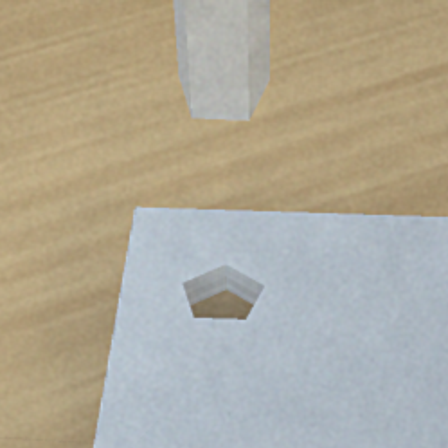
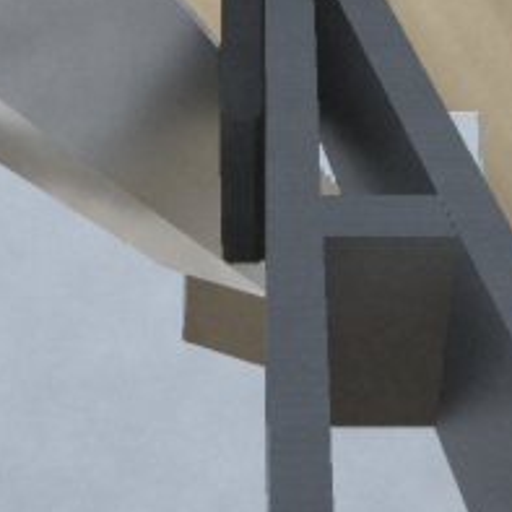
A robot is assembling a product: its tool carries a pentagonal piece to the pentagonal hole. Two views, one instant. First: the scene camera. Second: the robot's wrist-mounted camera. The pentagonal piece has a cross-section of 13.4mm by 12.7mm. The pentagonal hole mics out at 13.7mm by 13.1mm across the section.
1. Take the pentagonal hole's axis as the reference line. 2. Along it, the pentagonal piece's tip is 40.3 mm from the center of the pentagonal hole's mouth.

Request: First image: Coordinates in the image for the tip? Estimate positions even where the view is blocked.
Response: (223, 90)

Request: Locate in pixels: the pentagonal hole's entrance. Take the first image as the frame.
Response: (222, 293)

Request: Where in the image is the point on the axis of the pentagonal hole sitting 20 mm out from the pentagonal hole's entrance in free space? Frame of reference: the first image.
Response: (219, 199)

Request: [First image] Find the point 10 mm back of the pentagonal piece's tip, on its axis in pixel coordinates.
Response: (221, 42)

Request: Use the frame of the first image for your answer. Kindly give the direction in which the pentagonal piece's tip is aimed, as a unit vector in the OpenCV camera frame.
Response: [0.01, 0.49, 0.87]

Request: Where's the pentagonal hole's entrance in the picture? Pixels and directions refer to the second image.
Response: (248, 293)

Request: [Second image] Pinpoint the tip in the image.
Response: (246, 205)

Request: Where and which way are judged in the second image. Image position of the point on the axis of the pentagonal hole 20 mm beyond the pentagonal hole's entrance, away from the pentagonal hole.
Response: (247, 248)

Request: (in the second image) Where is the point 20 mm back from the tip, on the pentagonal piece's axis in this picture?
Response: (170, 137)

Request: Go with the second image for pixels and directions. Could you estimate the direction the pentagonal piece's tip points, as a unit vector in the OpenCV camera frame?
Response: [0.22, 0.27, 0.94]

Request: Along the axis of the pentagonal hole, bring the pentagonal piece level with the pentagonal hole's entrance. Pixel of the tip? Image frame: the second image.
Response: (248, 305)

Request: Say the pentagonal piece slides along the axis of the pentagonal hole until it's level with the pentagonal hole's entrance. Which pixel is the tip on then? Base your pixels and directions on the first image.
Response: (229, 294)

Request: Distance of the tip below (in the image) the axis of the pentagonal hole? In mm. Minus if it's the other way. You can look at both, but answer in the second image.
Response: 1.1

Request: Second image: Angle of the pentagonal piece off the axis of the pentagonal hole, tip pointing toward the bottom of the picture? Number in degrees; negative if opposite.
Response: -1.0

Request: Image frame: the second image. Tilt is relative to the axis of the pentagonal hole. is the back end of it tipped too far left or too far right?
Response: left

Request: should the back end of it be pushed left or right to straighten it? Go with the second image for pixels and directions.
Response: right
